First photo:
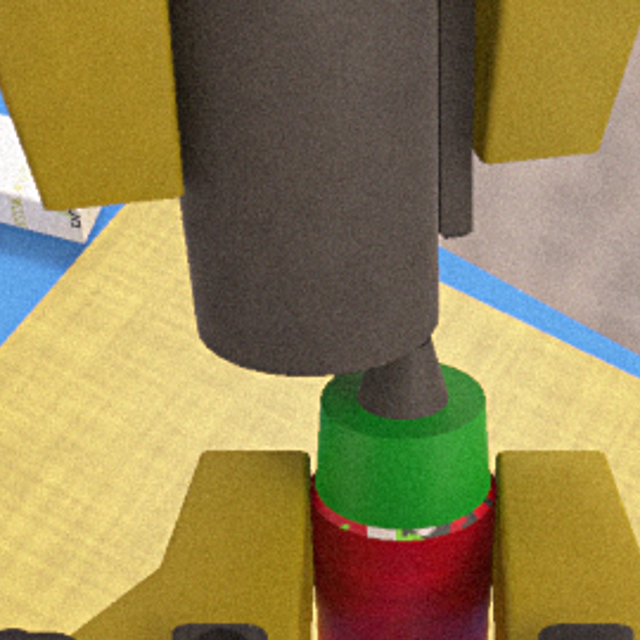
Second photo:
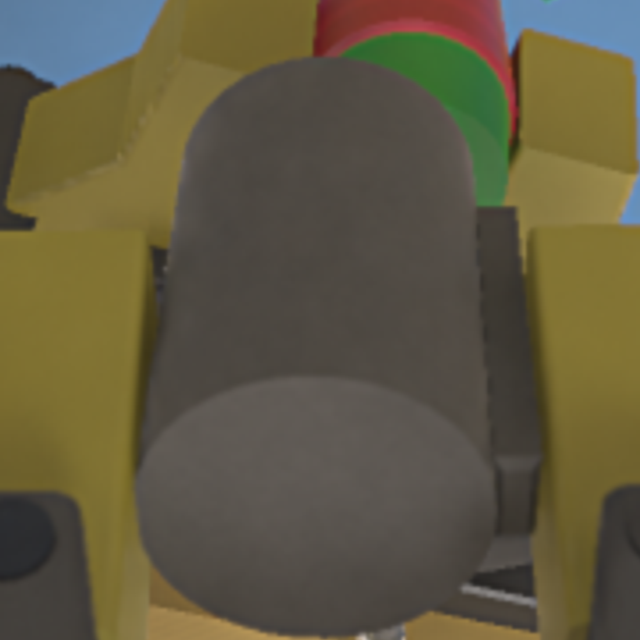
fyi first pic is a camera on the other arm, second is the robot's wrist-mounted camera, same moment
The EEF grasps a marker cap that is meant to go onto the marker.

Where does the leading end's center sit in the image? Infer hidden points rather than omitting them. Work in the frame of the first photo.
(318, 320)
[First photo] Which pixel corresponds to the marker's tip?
(402, 336)
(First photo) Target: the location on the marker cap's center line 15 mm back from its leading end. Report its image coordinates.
(305, 129)
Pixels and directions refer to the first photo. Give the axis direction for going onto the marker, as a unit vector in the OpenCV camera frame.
[0.00, 0.80, 0.60]
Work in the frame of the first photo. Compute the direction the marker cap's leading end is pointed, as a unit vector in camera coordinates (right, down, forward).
[0.02, 0.79, 0.61]
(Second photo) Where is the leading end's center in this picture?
(327, 183)
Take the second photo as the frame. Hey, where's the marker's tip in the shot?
(414, 228)
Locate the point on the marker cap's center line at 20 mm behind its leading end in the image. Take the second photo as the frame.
(320, 379)
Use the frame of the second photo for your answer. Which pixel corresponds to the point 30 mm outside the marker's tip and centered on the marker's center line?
(435, 547)
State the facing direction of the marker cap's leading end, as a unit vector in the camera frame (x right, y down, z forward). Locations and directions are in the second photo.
[0.01, -0.66, 0.75]
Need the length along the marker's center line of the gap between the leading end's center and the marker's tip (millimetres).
0.4
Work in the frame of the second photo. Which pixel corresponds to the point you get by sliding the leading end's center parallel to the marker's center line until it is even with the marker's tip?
(327, 180)
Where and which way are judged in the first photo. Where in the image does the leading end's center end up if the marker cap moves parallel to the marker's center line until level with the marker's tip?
(318, 325)
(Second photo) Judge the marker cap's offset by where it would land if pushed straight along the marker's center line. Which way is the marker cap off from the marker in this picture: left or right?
left
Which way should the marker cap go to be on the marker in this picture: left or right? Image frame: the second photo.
right
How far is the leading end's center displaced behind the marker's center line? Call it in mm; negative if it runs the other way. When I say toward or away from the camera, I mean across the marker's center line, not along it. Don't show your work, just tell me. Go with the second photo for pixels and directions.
-4.1
